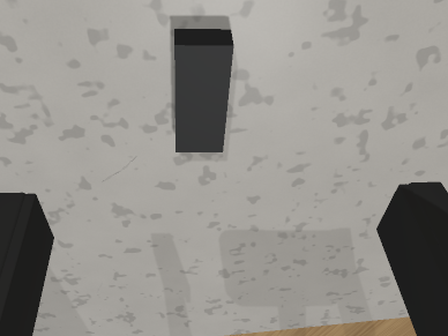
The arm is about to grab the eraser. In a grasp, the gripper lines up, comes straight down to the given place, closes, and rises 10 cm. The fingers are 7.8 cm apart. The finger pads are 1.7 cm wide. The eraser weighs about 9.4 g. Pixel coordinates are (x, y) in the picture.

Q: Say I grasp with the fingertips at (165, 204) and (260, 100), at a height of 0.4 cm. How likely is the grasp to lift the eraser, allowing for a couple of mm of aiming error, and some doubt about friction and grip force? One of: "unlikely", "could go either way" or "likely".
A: unlikely
